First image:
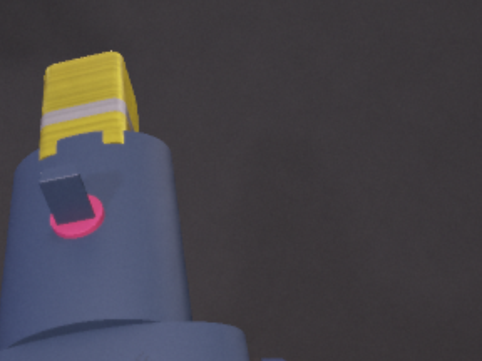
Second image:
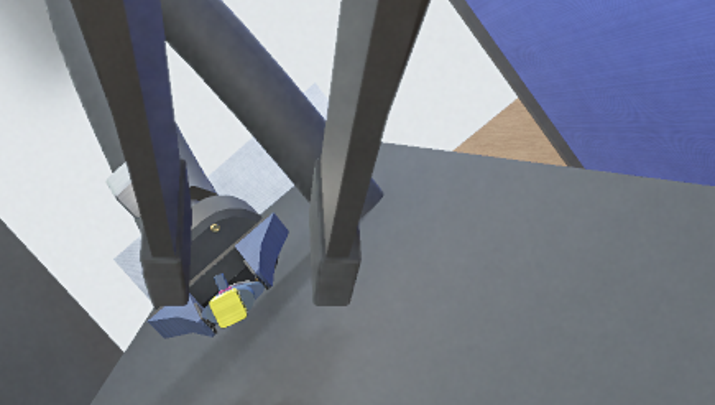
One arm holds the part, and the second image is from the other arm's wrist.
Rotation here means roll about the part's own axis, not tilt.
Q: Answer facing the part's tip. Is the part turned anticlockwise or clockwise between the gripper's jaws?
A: clockwise
